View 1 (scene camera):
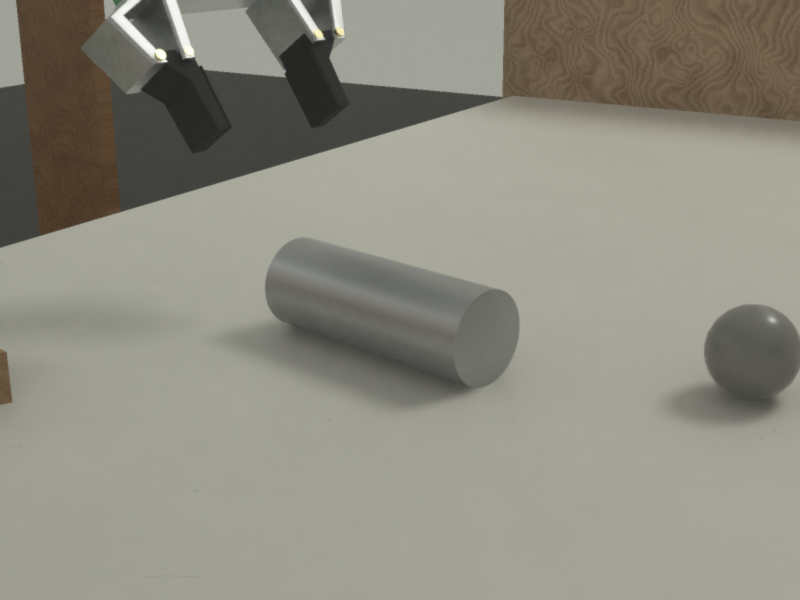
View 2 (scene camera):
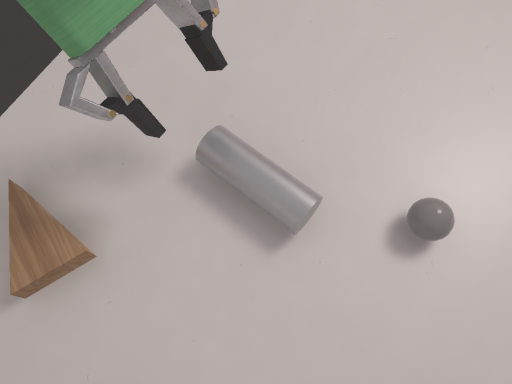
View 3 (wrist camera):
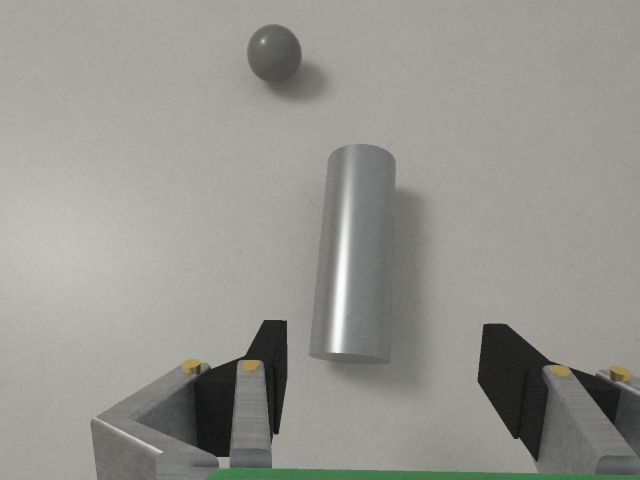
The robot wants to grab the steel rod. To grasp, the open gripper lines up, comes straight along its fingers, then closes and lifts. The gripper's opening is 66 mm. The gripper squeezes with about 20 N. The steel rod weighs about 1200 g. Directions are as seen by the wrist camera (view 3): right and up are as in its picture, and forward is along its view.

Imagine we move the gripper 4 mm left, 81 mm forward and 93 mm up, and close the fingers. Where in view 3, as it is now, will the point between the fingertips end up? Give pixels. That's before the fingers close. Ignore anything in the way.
(352, 136)

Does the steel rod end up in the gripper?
No

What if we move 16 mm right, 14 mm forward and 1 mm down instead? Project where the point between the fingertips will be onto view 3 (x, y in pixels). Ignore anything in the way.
(419, 342)

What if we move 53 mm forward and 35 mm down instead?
(366, 396)
